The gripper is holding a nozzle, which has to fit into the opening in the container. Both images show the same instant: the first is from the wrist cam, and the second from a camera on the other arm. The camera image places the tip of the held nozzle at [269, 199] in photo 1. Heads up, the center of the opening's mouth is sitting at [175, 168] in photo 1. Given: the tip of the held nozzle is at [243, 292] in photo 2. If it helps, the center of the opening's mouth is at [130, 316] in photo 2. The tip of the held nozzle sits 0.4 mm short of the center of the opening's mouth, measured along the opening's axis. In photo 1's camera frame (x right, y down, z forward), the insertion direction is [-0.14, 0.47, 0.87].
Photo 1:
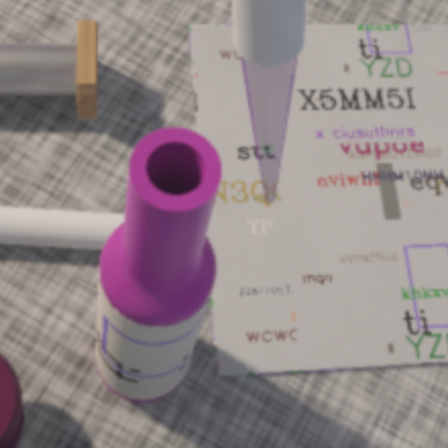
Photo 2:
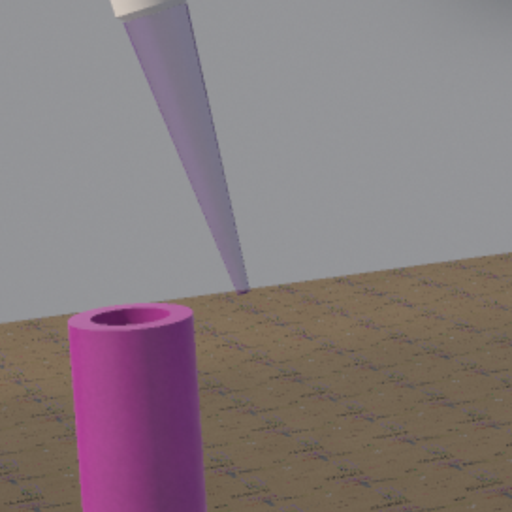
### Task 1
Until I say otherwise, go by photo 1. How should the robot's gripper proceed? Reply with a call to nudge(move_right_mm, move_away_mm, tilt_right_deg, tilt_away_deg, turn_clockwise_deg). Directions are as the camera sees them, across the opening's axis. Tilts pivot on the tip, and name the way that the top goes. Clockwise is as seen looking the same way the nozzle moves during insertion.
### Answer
nudge(-17.7, 1.3, 11, -8, 0)

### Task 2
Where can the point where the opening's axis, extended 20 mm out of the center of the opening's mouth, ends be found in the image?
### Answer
[185, 114]

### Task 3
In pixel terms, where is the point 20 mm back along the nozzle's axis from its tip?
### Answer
[269, 129]

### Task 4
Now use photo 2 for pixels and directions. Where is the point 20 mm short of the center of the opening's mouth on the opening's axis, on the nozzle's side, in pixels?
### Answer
[119, 167]

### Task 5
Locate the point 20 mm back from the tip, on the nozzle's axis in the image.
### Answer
[200, 155]

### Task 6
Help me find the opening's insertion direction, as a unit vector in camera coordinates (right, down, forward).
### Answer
[0.06, 0.99, 0.12]

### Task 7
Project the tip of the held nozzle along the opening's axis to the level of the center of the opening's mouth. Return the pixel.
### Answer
[243, 295]

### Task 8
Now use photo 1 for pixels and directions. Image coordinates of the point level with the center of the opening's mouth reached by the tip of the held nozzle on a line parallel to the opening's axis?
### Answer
[269, 200]
